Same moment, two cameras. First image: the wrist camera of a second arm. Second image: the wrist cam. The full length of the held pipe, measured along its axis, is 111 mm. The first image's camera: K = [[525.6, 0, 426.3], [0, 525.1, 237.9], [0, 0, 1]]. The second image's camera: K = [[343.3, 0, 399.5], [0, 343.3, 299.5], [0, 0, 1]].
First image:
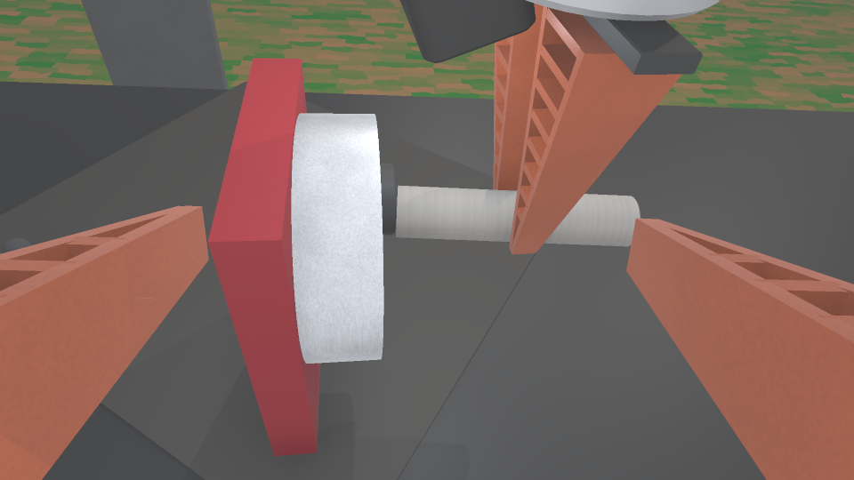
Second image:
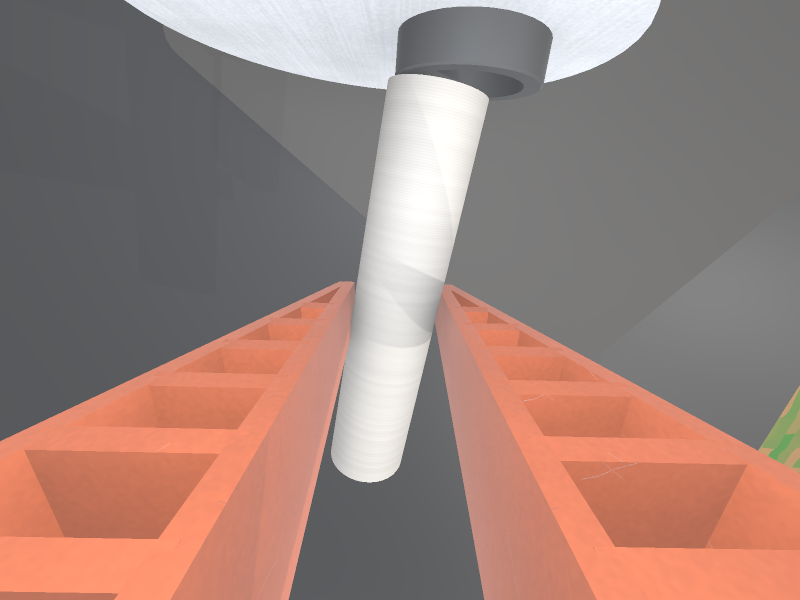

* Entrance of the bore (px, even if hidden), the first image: [393, 199]
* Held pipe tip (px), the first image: [396, 211]
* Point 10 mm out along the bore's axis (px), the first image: [414, 199]
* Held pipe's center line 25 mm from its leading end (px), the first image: [450, 213]
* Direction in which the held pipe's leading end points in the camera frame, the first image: [-1.00, -0.04, -0.05]
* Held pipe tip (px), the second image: [438, 92]
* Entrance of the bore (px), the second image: [466, 85]
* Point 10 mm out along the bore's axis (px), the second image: [460, 133]
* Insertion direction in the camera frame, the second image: [0.08, -0.93, -0.35]
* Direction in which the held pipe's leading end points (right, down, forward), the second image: [0.19, -0.92, -0.33]
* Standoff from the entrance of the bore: 1.4 mm
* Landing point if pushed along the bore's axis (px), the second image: [438, 85]
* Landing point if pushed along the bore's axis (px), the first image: [393, 211]
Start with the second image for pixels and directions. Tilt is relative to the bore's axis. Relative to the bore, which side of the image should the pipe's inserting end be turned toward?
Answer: Left
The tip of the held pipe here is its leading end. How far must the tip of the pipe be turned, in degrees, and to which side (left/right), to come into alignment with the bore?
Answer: 6 degrees, left
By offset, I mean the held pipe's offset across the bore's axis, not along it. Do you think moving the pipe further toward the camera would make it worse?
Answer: No
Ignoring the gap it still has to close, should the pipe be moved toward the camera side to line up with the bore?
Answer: Yes
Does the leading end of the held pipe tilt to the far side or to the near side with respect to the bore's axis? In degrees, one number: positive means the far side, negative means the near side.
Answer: +1
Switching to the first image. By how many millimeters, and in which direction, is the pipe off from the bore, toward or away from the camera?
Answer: 3.4 mm toward the camera
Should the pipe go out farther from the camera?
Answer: Yes
